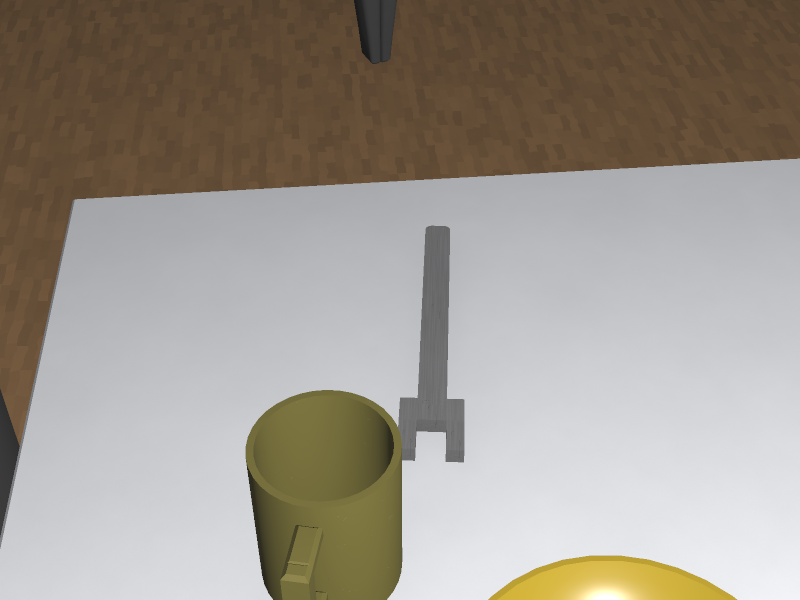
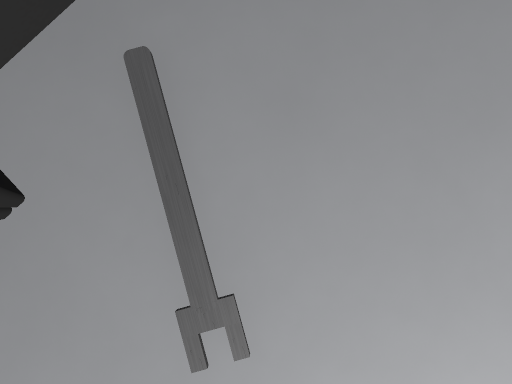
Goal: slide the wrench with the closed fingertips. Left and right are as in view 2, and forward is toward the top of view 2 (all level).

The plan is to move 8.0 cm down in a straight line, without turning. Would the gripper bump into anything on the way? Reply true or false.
false
